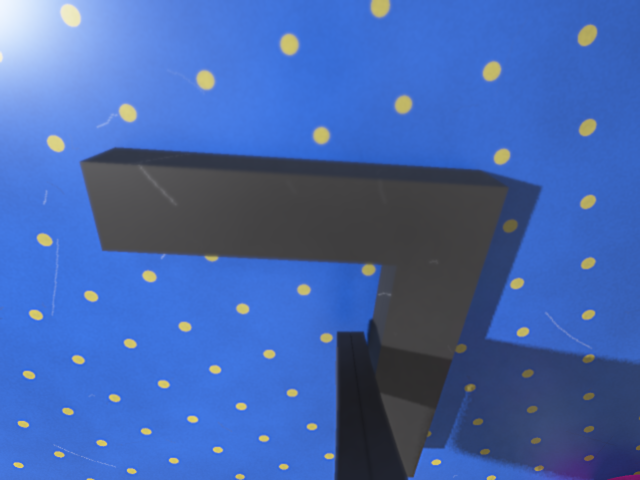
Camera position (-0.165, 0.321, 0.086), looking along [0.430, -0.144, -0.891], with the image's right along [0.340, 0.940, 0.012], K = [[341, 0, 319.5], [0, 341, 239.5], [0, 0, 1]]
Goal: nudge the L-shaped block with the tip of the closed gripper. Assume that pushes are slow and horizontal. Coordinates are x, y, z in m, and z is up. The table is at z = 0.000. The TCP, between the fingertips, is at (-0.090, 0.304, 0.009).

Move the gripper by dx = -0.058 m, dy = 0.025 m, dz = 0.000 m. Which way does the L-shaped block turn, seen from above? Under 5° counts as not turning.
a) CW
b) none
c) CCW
b

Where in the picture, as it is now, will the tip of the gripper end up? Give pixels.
(377, 133)

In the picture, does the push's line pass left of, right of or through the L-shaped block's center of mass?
Through it
